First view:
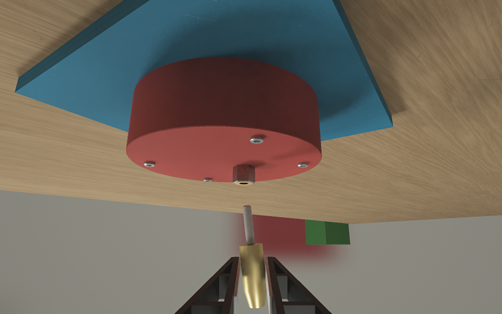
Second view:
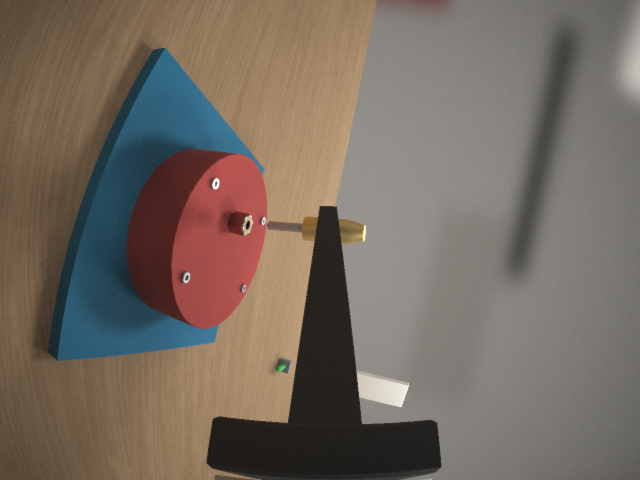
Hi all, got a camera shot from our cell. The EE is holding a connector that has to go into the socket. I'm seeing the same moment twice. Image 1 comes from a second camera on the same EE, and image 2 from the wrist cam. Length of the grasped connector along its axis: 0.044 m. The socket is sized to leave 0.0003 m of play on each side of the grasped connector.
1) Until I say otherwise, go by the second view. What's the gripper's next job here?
Tilt the connector's rear end 7° down in the image, pivoting on its tip. Shift the connector 2.0 mm down in the image. Then slide it straight in.
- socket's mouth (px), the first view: (243, 183)
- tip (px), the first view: (246, 205)
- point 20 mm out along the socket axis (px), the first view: (243, 226)
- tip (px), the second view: (268, 225)
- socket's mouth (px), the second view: (247, 225)
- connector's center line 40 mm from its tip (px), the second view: (355, 232)
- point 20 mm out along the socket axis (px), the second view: (286, 234)
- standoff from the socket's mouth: 10.3 mm
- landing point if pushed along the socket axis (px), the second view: (248, 220)
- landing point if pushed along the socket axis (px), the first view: (246, 184)

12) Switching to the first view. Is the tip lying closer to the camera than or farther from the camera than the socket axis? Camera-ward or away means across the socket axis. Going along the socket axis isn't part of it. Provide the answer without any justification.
farther

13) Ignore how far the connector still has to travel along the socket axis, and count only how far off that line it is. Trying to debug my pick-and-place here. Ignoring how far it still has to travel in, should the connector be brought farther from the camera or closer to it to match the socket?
Closer
